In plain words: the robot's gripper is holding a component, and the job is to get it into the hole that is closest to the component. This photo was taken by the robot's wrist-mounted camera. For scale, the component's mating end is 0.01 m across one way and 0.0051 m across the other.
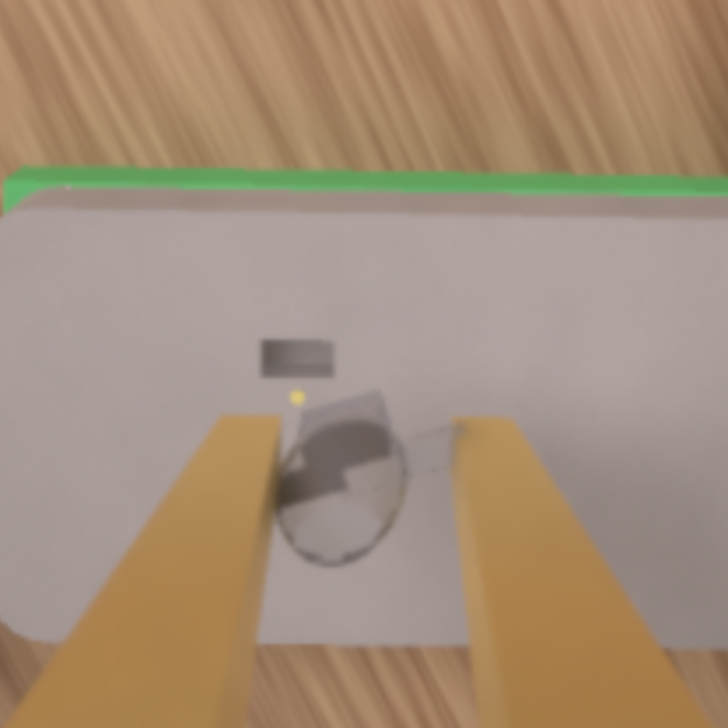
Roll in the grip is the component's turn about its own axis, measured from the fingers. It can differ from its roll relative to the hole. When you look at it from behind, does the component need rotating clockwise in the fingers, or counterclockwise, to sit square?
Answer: clockwise
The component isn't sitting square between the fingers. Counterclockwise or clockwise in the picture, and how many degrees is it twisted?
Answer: Counterclockwise, 18°
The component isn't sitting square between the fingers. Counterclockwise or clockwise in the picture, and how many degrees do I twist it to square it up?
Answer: Clockwise, 18°
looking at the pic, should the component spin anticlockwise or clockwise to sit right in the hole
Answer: clockwise
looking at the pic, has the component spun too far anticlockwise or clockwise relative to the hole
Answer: anticlockwise
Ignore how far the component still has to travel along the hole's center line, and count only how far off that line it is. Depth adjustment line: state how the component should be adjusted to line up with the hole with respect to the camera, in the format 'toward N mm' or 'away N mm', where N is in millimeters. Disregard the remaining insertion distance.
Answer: away 3.3 mm
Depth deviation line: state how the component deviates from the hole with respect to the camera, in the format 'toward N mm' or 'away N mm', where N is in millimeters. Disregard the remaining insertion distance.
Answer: toward 3.3 mm
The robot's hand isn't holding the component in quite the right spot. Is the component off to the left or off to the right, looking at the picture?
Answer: It's off to the right.
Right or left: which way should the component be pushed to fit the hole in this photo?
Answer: It should be pushed to the left.
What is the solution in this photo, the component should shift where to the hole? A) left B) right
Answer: A
